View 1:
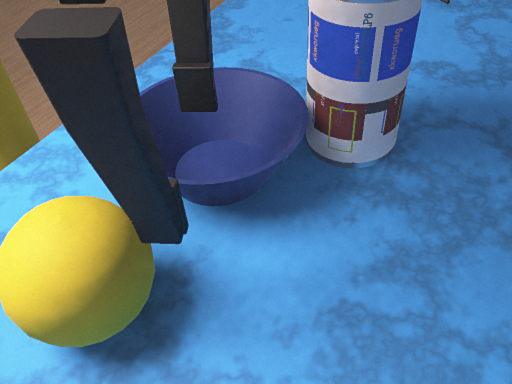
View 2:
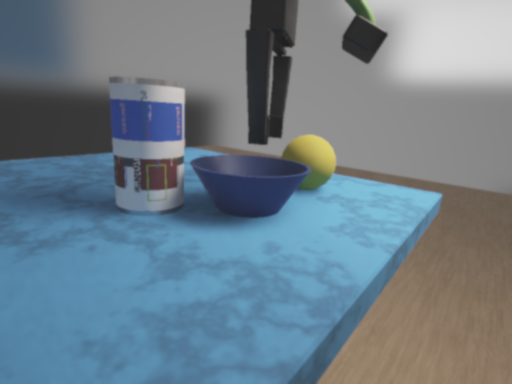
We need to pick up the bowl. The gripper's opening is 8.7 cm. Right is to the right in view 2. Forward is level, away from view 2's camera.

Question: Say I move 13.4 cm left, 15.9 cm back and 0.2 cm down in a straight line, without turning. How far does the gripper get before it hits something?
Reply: About 14.1 cm
